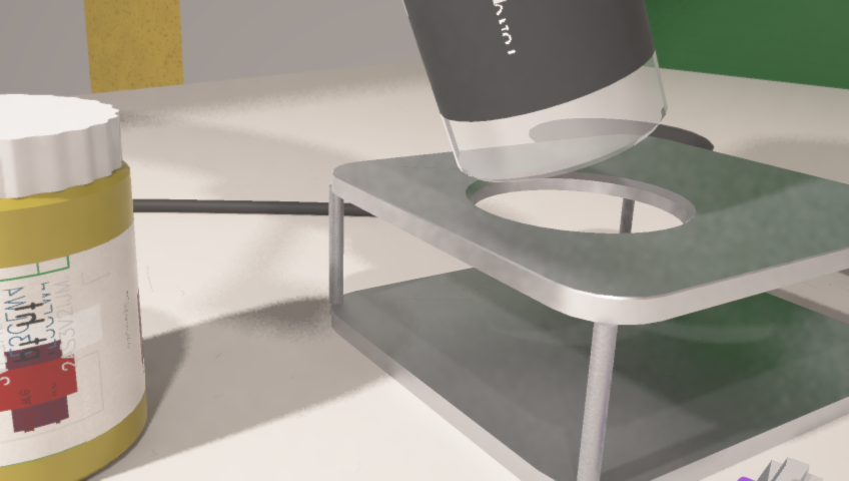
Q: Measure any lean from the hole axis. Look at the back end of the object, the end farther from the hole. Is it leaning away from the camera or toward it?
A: Toward it
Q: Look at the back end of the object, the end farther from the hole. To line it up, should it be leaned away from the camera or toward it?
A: Away
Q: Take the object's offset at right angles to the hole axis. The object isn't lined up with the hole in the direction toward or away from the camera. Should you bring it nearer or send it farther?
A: Farther
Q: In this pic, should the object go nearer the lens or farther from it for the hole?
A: Farther
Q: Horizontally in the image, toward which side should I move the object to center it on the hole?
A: The right.
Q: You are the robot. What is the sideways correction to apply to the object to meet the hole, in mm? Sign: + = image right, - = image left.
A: +7 mm
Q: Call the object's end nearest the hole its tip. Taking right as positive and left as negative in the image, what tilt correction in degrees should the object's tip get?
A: -19°
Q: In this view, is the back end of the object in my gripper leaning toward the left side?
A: Yes
